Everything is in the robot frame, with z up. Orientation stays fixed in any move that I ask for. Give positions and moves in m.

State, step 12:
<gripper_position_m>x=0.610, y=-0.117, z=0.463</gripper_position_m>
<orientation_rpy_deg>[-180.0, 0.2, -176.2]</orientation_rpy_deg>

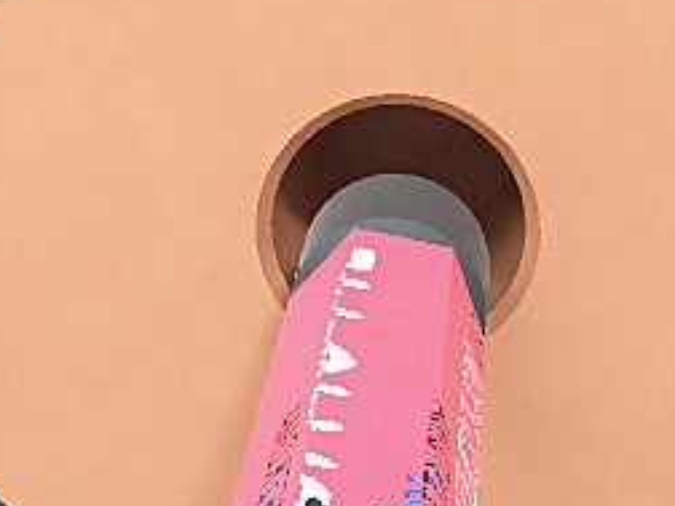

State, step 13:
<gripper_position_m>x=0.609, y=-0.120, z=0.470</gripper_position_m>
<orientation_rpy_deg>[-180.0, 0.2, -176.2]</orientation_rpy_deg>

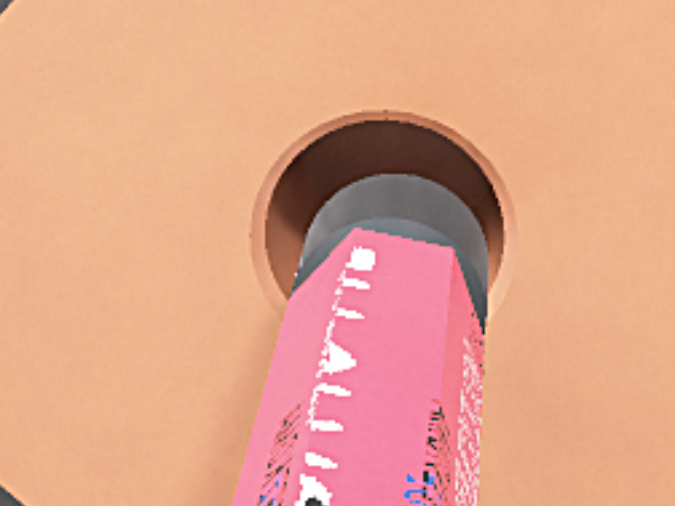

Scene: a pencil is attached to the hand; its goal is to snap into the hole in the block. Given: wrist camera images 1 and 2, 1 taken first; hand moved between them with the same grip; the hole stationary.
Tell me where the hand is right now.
x=0.609, y=-0.120, z=0.470
